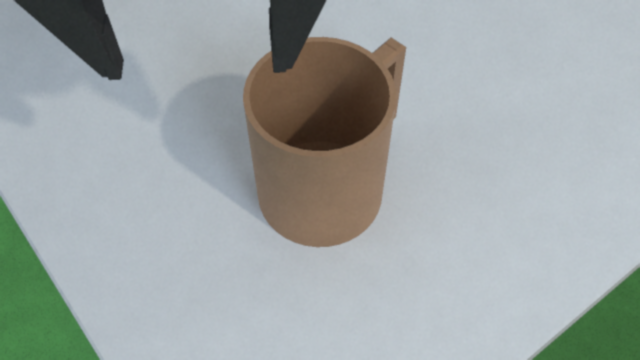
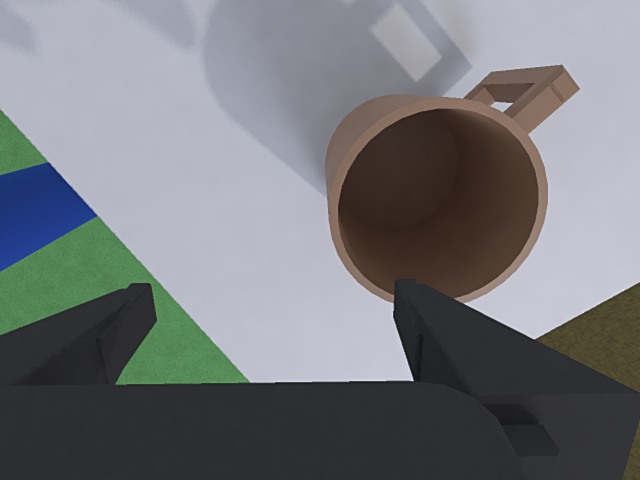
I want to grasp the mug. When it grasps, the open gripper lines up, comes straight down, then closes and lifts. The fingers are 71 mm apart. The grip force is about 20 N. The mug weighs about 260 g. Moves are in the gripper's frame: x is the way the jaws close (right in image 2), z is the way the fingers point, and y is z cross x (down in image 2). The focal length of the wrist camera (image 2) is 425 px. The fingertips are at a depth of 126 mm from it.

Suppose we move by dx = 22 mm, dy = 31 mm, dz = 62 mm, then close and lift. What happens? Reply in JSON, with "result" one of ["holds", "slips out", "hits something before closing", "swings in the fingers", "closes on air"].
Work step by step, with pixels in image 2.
Open fingertips: (261, 298) and (415, 296)
Their height above the table: 83 mm
Way in: a finger hits the mug at (440, 307).
Answer: {"result": "hits something before closing"}
